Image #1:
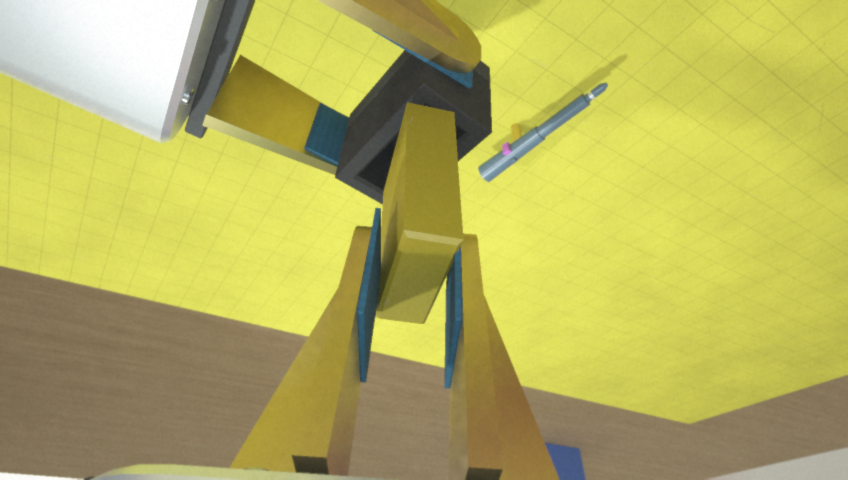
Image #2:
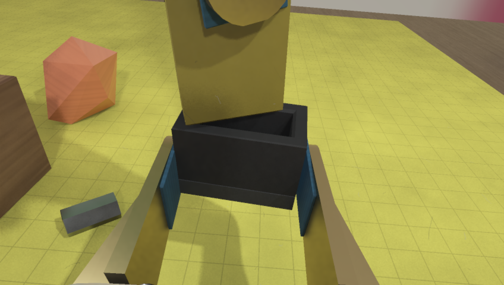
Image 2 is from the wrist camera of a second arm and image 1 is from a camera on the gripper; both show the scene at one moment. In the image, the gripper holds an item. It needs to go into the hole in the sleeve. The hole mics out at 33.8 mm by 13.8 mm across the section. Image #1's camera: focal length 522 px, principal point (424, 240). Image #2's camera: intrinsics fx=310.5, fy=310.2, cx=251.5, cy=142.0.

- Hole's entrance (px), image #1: (408, 157)
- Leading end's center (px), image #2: (231, 109)
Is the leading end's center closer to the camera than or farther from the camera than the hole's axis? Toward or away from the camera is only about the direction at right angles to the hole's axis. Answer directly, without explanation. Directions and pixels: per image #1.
Closer
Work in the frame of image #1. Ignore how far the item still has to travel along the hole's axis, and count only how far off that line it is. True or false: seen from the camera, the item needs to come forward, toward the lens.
False
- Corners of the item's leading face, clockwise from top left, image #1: (410, 104), (449, 112), (421, 194), (387, 188)
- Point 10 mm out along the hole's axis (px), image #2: (245, 91)
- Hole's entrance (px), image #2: (244, 116)
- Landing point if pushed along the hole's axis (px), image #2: (231, 115)
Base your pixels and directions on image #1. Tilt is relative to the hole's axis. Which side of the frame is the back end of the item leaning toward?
Right
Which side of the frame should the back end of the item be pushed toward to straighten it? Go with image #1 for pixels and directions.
Left
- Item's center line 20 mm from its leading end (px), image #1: (415, 203)
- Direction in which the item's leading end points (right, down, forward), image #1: [-0.01, -0.75, 0.66]
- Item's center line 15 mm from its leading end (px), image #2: (229, 68)
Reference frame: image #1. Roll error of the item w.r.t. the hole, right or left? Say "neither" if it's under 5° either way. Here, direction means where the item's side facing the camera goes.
Left
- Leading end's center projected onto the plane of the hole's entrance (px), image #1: (416, 147)
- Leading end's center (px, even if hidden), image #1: (416, 153)
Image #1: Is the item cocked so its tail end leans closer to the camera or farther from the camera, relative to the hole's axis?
Closer
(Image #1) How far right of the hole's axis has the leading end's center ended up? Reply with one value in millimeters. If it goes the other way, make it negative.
2.0
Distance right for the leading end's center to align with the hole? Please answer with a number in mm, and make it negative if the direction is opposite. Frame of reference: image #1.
-2.0
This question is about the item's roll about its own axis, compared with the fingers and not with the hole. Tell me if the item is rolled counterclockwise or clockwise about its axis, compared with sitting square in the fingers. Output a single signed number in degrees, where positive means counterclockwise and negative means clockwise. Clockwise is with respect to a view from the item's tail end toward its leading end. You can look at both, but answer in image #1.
-11
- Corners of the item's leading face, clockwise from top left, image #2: (185, 108), (268, 96), (278, 111), (188, 125)
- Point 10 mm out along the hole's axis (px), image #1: (406, 181)
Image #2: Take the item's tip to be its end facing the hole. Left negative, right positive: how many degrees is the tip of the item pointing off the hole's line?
4°
